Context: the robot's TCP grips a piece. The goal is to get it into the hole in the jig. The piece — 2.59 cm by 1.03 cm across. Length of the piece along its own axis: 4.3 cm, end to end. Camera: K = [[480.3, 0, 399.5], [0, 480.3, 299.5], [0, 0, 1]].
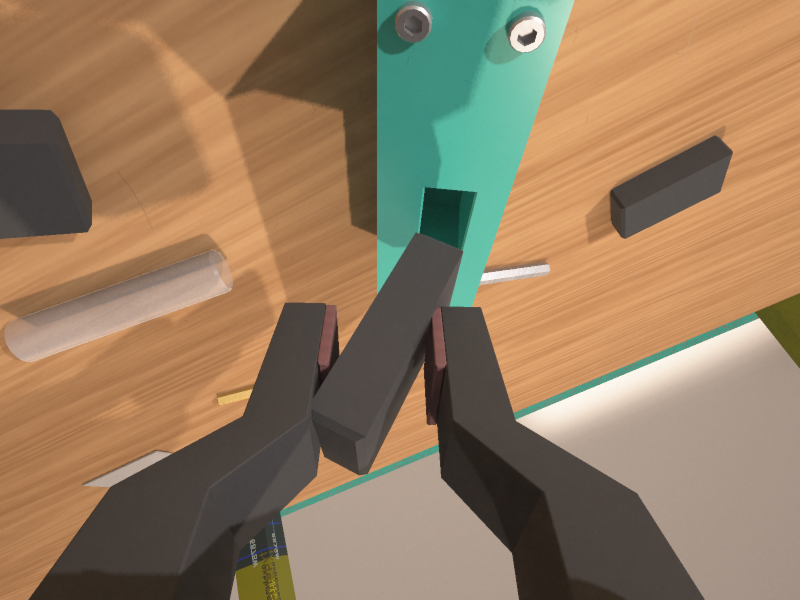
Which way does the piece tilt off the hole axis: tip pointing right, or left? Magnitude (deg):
Right, 21°
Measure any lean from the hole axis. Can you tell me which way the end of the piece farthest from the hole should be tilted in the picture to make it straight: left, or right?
Right
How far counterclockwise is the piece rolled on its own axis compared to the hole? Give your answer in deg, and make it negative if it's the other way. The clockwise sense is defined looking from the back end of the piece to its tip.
0
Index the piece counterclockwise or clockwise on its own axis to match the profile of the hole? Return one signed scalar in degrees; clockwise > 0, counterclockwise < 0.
0
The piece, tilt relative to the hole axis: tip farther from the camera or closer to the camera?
Farther
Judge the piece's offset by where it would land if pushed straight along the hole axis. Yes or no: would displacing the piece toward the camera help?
Yes
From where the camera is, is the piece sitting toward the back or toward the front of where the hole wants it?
back
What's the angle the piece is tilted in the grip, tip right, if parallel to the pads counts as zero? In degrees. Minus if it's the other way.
26
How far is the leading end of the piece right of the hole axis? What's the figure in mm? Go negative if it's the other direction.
-1.2
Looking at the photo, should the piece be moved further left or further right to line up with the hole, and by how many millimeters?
Further right, 1.2 mm
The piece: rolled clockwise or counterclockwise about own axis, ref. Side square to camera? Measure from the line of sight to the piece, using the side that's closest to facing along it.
Counterclockwise
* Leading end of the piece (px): (434, 275)
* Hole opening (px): (442, 230)
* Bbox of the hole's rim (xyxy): [416, 188, 475, 265]
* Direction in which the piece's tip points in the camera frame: [0.44, -0.75, 0.49]
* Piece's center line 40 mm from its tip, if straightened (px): (423, 459)
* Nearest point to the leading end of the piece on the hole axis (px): (440, 273)
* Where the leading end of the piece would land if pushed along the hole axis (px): (437, 232)
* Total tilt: 21°
